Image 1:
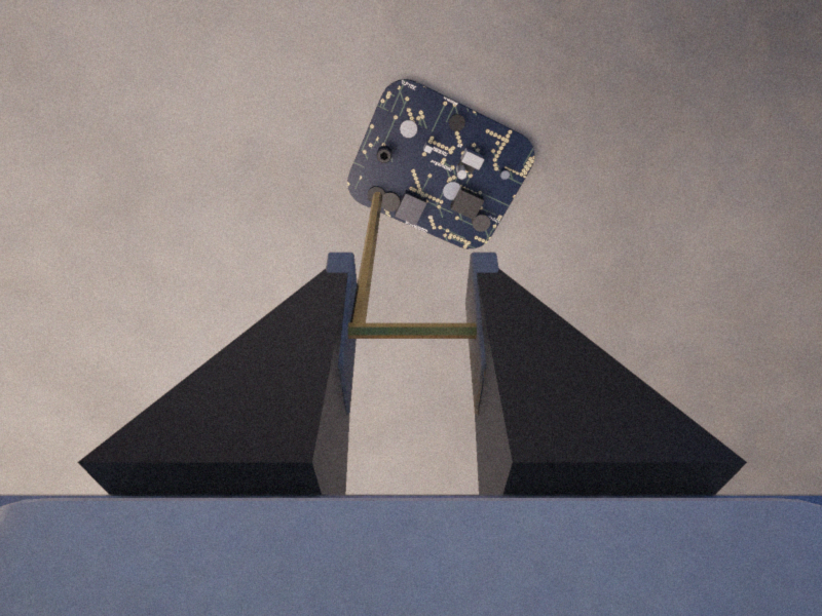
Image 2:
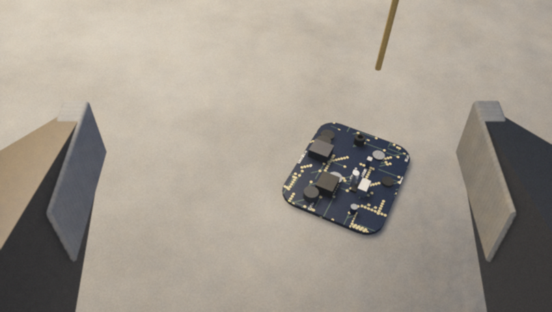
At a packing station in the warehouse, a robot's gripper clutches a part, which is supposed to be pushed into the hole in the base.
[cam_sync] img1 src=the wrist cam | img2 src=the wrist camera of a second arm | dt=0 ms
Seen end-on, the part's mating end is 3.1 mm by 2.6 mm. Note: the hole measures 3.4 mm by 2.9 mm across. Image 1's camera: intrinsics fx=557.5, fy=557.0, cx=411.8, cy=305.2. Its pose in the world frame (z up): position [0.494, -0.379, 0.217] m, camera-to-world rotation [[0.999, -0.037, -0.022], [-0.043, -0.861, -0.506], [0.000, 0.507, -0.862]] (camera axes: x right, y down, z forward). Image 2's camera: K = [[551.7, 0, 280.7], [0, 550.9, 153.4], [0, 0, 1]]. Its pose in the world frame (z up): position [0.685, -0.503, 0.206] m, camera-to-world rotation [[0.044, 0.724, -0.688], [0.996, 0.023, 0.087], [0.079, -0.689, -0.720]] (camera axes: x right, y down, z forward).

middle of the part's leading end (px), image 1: [377, 195]
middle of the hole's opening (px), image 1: [384, 156]
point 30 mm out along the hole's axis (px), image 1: [380, 181]
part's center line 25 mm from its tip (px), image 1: [373, 226]
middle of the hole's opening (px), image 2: [360, 136]
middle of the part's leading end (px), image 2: [377, 69]
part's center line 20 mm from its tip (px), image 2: [387, 32]
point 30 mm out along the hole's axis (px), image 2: [371, 92]
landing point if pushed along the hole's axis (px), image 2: [360, 136]
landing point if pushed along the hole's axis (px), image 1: [384, 156]
